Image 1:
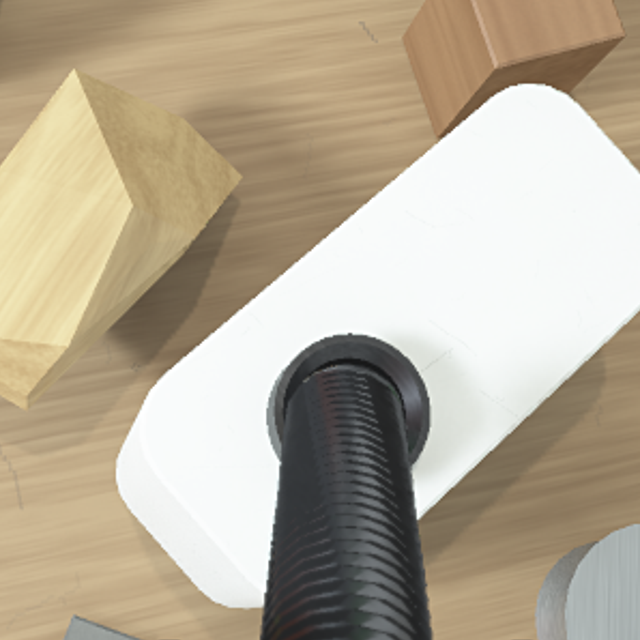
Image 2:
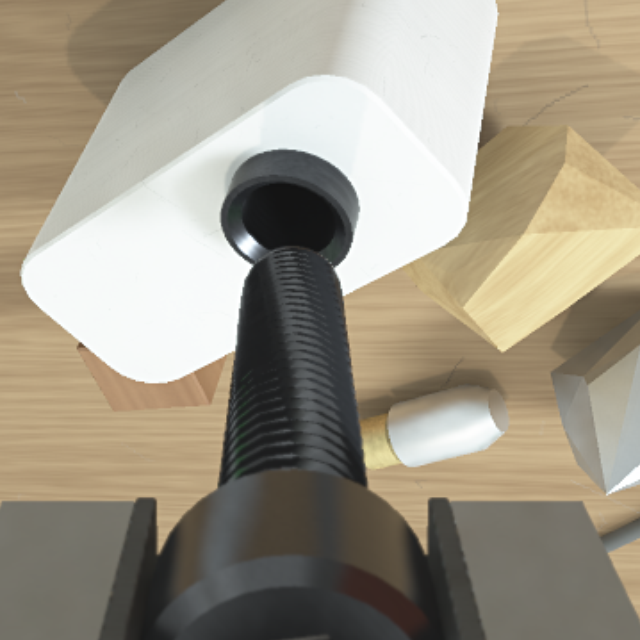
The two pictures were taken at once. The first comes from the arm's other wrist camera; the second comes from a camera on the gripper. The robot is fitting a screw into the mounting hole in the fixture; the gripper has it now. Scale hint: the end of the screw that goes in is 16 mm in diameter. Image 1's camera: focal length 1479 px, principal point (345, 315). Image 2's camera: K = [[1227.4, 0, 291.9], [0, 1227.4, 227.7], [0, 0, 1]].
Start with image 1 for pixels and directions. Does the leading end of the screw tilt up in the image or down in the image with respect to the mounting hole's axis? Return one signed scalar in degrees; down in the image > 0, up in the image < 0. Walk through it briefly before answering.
Leading end at (345, 419)
50 mm back along its center line: (345, 584)
If it were straight, that would be at (448, 352)
The difference has a component of 227.6 px down in the image
At about 10.15 px/mm, that's 227.6 / 10.15 = 22.4 mm
Its tail end leans asin(22.4 / 50) = 27° that way, so its leading end points up in the image
Answer: -27
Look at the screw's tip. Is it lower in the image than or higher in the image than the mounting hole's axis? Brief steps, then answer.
Leading end at (345, 419), mounting hole at (353, 412)
Gap along the axis ≈ 18.7 mm
Pushed straight in, it lands at (319, 437)
Its miss has a component of 26.0 px down in the image
Scale that way ≈ 6.91 px/mm
Offset = 26.0 / 6.91 = 3.8 mm
Answer: lower
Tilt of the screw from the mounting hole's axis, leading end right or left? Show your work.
Leading end at (345, 419)
50 mm back along its center line: (345, 584)
If it were straight, that would be at (448, 352)
The difference has a component of 89.4 px left
At about 9.87 px/mm, that's 89.4 / 9.87 = 9.1 mm
Its tail end leans asin(9.1 / 50) = 10° that way, so its leading end points right
Answer: right
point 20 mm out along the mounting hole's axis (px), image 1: (384, 391)
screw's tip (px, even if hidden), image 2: (292, 292)
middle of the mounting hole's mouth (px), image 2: (285, 228)
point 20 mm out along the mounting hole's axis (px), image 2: (260, 309)
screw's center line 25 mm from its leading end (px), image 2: (292, 347)
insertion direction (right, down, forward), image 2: [0.20, -0.65, 0.73]
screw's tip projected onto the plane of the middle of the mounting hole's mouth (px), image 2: (314, 215)
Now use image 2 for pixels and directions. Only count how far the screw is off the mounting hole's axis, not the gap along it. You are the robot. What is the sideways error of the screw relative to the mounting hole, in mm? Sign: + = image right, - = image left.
+4.1 mm
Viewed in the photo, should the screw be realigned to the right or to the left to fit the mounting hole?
Left
